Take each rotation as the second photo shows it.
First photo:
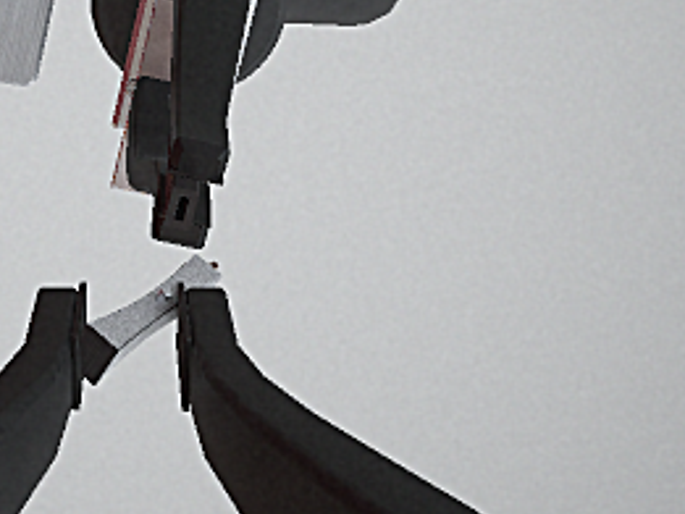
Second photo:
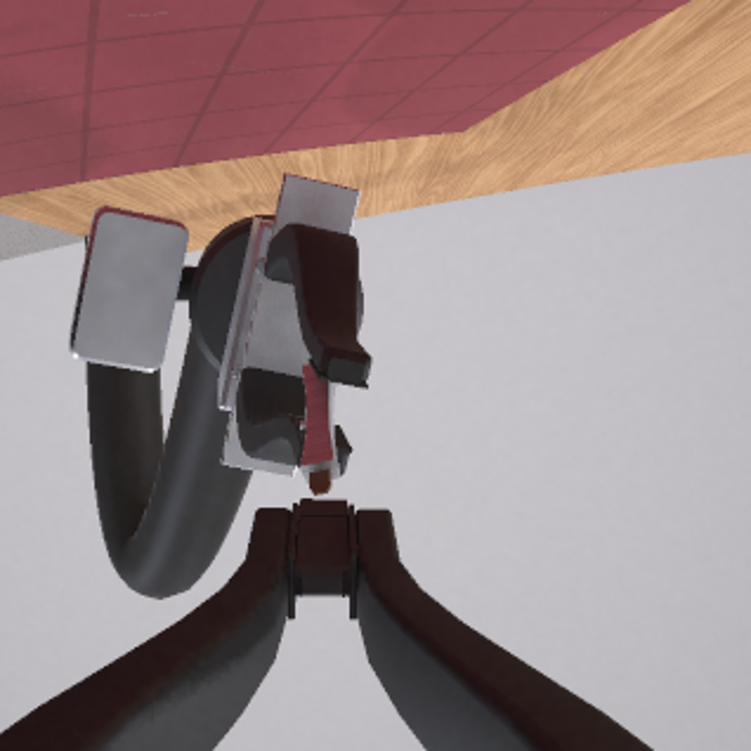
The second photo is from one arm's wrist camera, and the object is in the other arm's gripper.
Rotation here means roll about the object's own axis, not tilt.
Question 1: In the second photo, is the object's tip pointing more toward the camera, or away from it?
toward
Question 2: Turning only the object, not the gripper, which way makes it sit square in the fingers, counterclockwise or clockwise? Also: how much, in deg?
31° clockwise
